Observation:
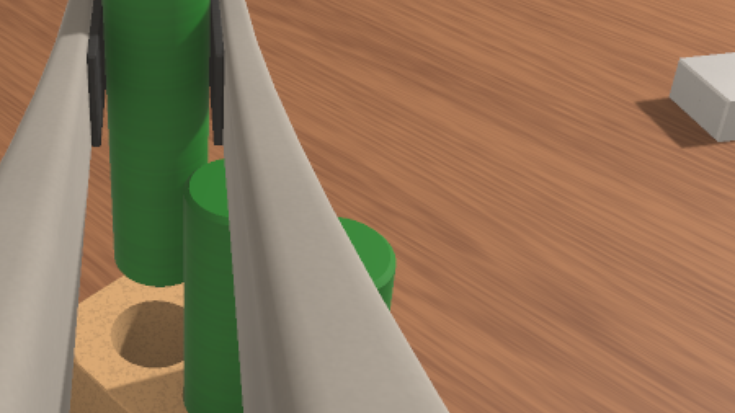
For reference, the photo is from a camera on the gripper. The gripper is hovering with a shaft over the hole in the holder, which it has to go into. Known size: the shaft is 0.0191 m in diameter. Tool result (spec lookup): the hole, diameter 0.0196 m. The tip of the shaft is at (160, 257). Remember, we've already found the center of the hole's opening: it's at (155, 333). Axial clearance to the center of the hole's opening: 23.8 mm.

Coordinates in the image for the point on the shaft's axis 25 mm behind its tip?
(159, 158)
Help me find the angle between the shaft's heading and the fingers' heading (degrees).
90
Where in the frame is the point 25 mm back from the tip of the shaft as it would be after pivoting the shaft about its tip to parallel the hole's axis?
(159, 158)
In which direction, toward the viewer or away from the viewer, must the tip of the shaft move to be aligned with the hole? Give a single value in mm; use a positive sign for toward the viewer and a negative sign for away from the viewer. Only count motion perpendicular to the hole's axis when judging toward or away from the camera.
-2
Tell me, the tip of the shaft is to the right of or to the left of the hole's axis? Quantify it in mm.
1 mm right
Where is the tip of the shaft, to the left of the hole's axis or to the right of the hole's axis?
Right
